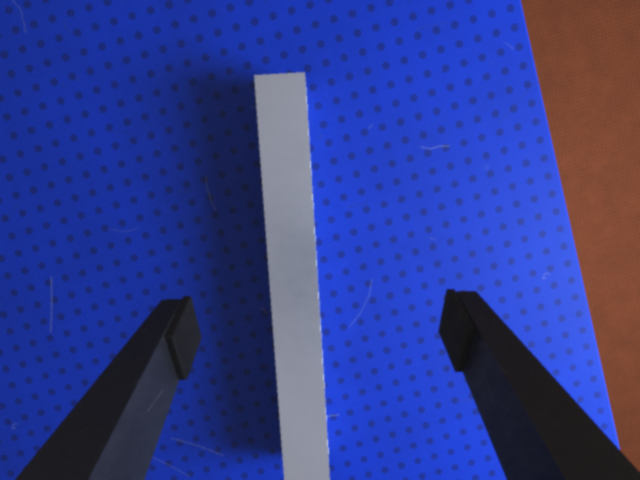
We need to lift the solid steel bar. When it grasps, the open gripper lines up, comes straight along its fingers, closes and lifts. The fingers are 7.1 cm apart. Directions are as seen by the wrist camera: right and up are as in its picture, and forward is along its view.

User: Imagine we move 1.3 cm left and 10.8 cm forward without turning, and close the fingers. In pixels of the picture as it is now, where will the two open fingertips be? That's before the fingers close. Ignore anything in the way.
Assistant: [237, 277] and [358, 274]

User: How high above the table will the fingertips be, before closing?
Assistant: 0.7 cm

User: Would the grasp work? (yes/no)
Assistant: yes

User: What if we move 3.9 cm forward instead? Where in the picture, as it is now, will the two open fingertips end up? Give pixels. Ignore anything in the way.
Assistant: [230, 296] and [409, 291]

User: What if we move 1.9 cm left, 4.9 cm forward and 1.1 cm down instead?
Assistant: [191, 318] and [358, 313]
